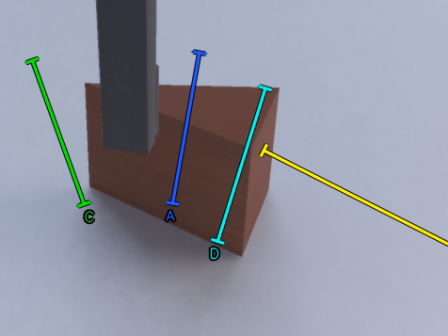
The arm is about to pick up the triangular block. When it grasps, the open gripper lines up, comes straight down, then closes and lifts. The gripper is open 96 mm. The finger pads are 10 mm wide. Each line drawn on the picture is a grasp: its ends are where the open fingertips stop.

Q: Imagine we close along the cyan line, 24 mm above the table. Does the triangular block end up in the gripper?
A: Yes
